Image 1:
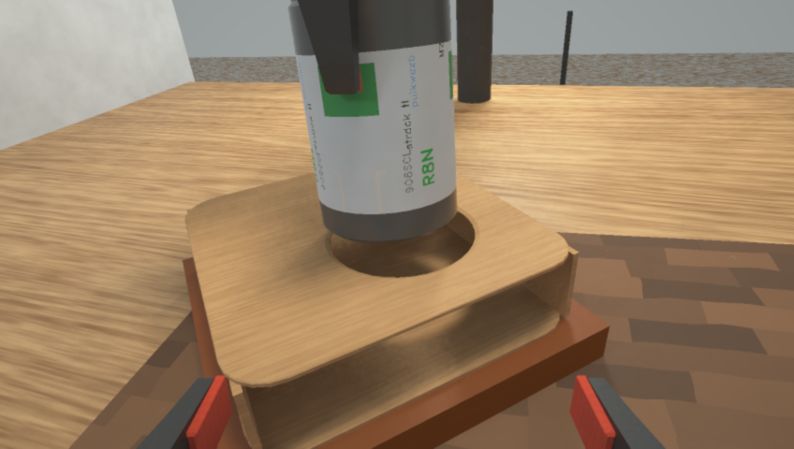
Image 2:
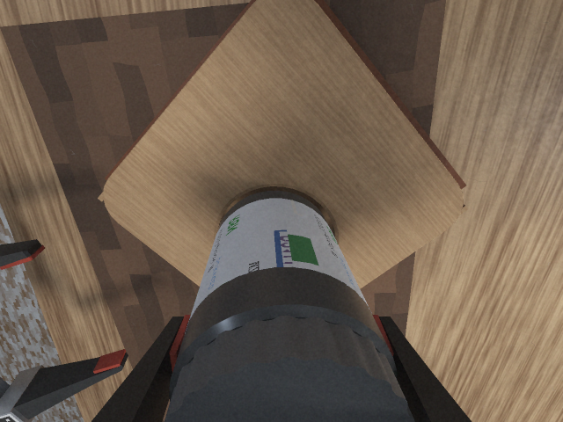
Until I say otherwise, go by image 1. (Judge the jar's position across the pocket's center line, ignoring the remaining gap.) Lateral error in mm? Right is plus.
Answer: -5 mm
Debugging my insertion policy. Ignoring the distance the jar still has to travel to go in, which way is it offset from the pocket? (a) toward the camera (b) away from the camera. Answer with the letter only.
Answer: b
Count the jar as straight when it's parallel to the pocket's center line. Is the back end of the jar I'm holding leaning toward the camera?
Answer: No.
